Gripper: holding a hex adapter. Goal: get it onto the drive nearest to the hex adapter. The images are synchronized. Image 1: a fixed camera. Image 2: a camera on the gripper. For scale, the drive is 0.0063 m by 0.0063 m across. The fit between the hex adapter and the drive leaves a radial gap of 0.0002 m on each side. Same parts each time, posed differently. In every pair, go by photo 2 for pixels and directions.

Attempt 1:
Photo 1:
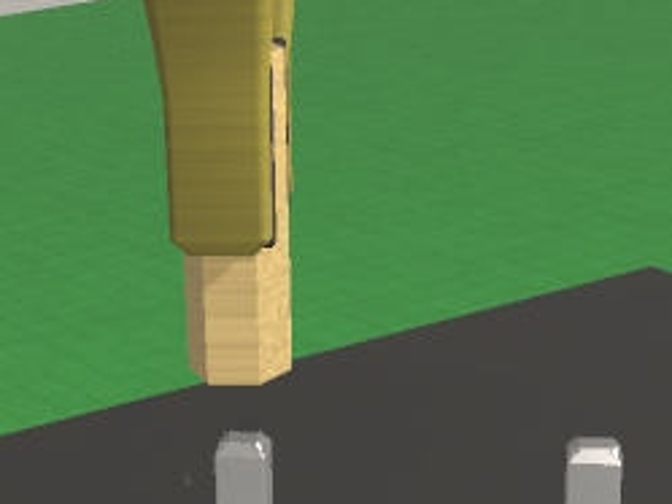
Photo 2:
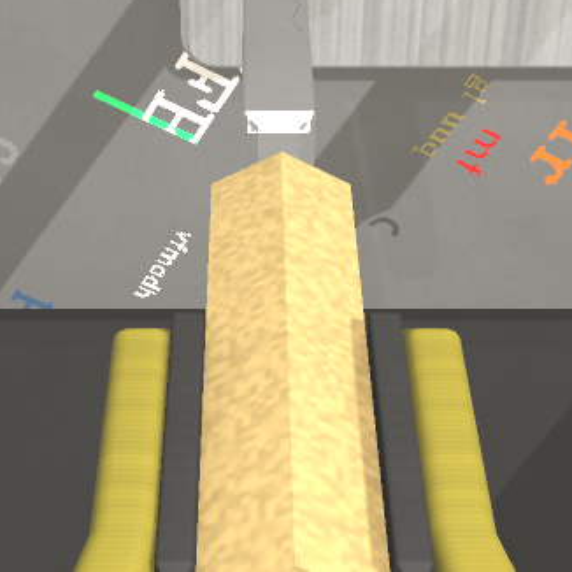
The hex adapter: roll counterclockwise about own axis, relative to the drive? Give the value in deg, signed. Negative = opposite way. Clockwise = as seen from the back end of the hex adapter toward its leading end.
0
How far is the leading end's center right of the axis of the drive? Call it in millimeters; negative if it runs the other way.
0.0
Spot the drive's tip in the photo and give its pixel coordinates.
(278, 150)

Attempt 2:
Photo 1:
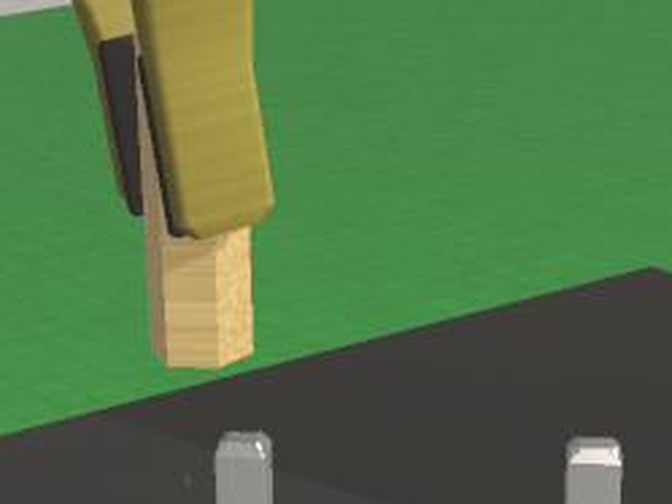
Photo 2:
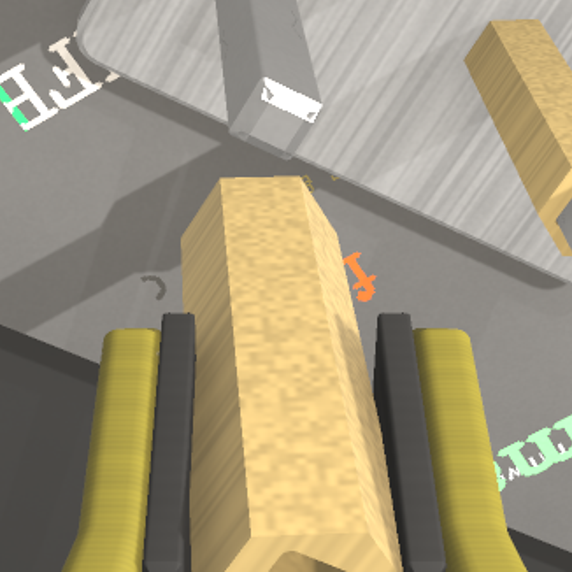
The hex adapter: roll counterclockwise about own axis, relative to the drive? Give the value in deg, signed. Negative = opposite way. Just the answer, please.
-1
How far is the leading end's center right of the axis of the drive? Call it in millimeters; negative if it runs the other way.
-2.9
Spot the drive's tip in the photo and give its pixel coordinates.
(277, 127)

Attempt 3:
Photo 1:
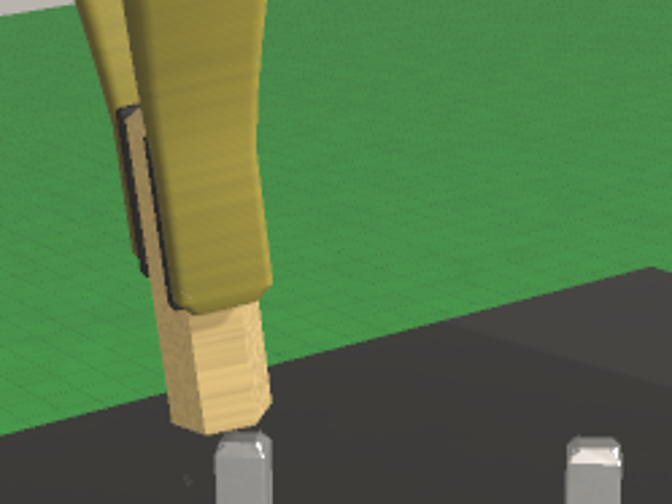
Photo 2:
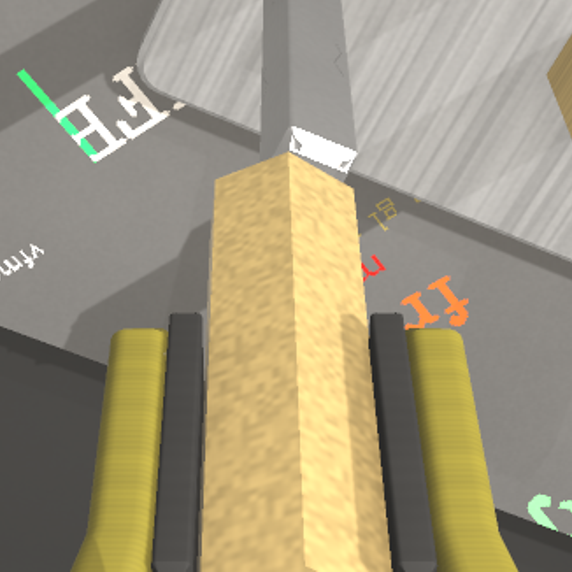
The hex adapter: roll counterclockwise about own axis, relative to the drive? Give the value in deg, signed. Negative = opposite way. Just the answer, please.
20
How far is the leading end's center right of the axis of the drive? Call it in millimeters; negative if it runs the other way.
-2.3
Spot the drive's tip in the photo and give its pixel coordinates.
(308, 178)

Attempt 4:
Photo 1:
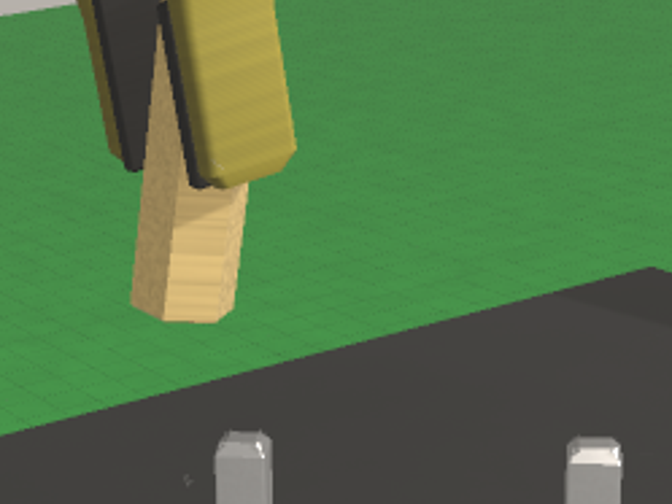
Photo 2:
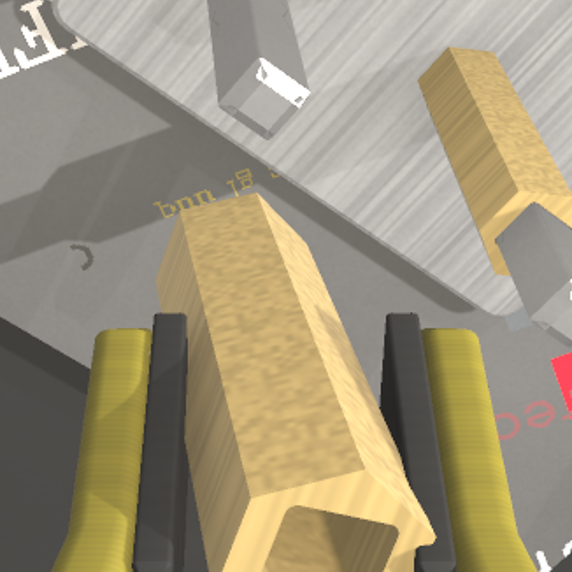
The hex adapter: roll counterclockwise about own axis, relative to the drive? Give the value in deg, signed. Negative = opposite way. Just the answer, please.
19
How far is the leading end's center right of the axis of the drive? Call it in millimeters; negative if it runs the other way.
-4.8
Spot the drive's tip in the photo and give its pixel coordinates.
(265, 106)

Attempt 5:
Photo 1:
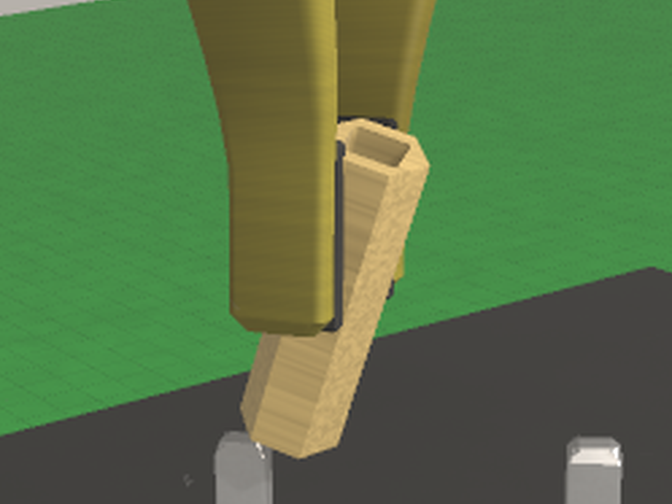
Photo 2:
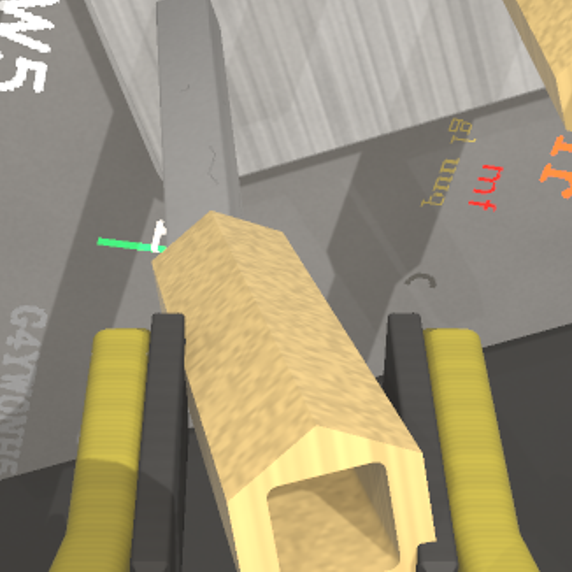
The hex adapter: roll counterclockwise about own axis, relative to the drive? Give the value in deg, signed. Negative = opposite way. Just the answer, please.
-9
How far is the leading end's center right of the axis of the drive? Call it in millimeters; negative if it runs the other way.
1.1
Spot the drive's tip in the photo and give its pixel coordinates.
(213, 322)

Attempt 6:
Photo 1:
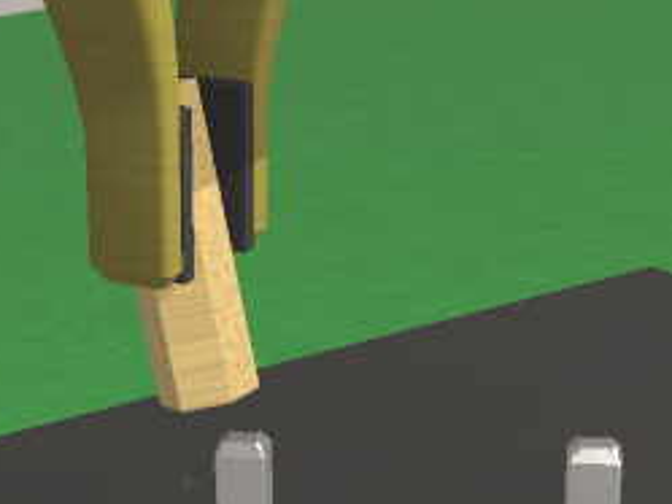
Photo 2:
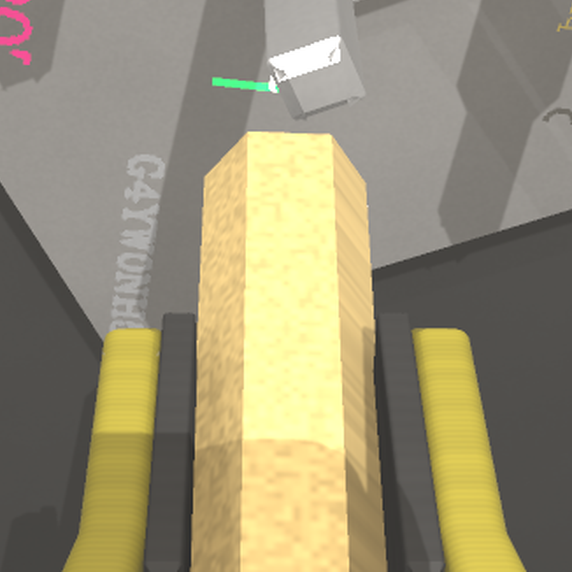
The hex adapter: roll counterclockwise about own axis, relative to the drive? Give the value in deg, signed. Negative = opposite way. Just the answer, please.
5
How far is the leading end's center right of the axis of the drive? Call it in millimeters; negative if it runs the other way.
-3.0
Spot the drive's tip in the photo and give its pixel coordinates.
(317, 88)
